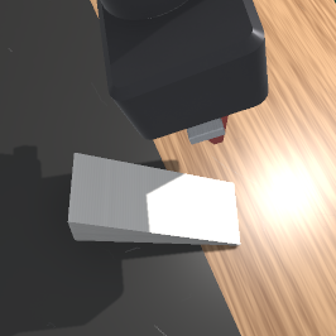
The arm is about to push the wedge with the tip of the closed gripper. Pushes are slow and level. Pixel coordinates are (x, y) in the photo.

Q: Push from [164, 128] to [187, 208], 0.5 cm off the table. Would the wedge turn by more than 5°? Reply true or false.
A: true
